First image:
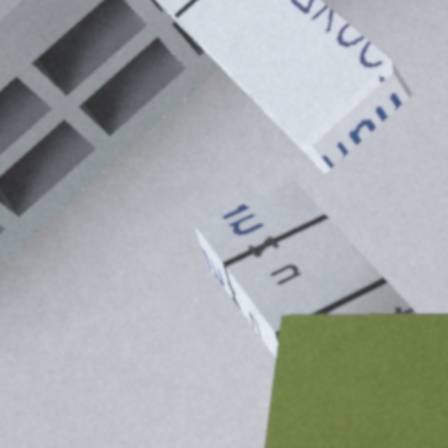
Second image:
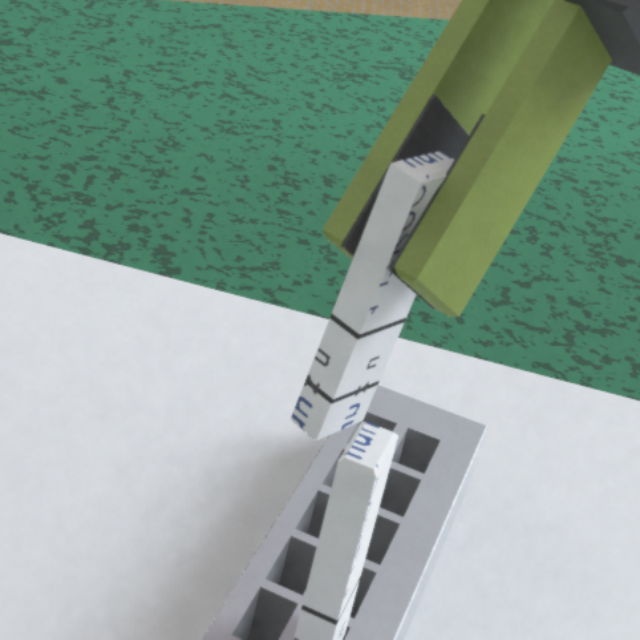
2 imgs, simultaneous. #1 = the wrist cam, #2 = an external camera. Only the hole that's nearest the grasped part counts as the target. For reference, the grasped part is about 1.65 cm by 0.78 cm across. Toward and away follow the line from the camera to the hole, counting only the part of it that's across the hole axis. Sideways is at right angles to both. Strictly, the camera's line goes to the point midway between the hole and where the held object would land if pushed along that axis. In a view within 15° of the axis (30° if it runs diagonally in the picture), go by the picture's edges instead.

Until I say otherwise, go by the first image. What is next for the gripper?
Tilt the grasped part's back end 7 degrees away from the camera, pivoting on its tip. Roll it 22 degrees counterclockwise, as seen from its back end. Shift the grasped part 1.2 mm towards the camera. Then push it straight in.
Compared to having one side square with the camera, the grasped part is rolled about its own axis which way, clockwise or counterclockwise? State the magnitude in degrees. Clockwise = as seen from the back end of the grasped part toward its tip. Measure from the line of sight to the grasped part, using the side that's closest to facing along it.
clockwise, 18 degrees
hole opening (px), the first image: (133, 87)
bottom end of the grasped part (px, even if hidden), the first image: (248, 219)
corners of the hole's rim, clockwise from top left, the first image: (77, 106), (157, 36), (186, 68), (109, 136)
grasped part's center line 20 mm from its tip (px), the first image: (308, 292)
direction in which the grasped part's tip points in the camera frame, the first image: [-0.52, -0.52, 0.68]
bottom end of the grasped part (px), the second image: (325, 422)
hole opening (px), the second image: (296, 564)
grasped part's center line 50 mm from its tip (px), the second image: (403, 233)
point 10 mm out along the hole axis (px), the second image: (305, 530)
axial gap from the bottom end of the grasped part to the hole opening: 39.5 mm
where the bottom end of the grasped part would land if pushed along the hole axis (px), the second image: (291, 562)
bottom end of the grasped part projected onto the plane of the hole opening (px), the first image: (137, 91)
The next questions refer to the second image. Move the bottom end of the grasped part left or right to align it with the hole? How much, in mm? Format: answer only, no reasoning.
right, 1.2 mm
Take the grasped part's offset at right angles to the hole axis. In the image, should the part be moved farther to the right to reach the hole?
Yes
